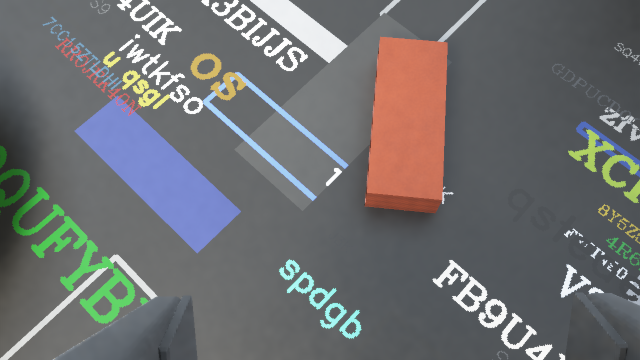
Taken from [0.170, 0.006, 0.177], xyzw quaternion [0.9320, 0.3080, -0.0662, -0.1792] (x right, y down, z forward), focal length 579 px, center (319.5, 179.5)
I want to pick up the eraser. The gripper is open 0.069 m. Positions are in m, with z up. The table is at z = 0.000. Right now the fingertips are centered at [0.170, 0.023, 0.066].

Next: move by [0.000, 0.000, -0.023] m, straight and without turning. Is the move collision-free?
Yes.

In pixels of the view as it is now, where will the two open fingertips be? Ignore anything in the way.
[217, 349] and [527, 347]
